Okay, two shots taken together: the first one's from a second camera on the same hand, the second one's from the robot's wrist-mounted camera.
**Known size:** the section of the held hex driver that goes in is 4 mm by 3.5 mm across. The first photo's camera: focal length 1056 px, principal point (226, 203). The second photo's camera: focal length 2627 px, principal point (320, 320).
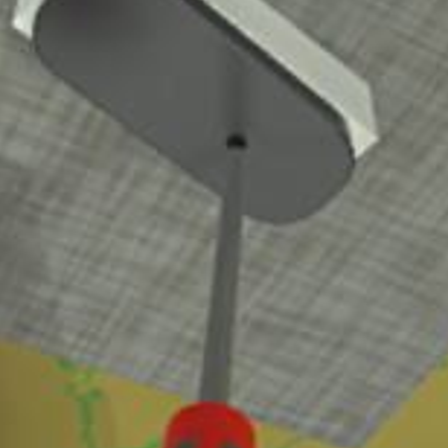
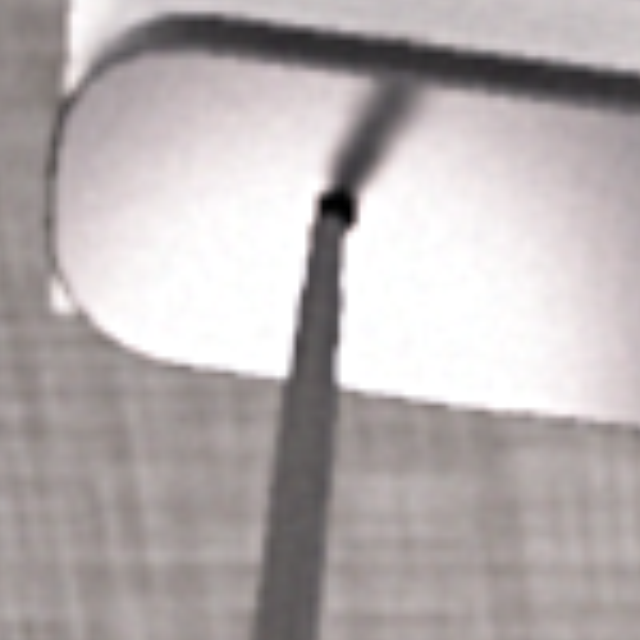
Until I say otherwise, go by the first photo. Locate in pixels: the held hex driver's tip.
(237, 155)
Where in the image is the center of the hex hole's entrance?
(236, 143)
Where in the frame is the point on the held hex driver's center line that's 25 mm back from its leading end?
(231, 219)
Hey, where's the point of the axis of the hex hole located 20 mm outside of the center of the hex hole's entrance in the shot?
(235, 201)
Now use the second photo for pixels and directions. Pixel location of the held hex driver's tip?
(327, 235)
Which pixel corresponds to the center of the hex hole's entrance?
(337, 211)
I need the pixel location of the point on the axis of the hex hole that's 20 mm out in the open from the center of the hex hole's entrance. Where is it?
(300, 312)
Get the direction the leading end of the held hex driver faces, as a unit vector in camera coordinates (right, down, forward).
[0.05, -0.47, 0.88]
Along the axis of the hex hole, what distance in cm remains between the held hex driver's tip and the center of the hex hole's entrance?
0.48 cm
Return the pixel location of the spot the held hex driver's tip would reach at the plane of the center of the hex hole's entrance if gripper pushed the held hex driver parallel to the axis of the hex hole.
(335, 212)
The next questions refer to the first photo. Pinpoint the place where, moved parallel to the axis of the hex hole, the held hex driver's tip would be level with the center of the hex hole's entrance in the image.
(237, 142)
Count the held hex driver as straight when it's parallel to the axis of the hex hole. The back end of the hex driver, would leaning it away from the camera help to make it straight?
Yes
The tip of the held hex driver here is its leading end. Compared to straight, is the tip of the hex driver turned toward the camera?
No
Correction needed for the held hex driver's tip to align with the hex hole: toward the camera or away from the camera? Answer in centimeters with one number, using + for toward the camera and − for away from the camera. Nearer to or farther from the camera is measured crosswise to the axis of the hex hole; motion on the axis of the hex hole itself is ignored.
-0.01
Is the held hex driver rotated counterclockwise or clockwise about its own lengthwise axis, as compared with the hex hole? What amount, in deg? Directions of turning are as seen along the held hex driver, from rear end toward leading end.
Can't tell exactly from this view: probably between 18.0° clockwise and 14.0° counterclockwise. A closer look or another angle would help.
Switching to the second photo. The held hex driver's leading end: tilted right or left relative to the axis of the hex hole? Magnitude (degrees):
Left, 6.1°
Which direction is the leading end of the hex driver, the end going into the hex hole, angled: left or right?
left
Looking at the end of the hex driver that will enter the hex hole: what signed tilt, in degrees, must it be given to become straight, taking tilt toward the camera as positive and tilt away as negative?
-2.4°
